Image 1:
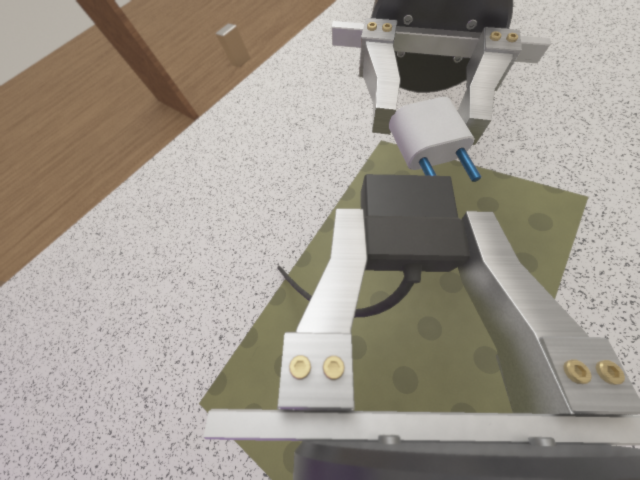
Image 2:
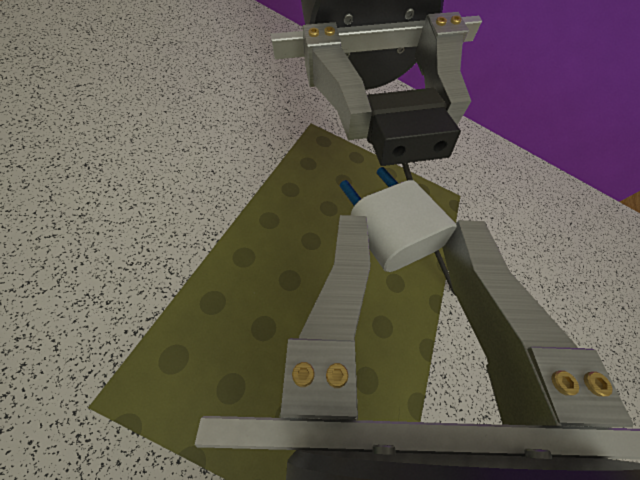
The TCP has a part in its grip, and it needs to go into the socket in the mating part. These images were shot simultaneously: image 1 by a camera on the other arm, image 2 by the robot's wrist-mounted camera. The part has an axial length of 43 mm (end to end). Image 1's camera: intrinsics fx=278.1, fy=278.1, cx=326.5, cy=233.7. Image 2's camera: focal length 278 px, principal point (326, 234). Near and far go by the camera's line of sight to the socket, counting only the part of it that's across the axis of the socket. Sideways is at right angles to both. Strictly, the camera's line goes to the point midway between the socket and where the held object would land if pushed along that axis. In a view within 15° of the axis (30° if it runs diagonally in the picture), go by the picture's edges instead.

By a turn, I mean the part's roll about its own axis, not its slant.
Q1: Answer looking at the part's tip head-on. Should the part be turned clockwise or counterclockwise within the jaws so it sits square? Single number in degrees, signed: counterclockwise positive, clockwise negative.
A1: 3
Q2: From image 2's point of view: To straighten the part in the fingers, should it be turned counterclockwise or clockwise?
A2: clockwise
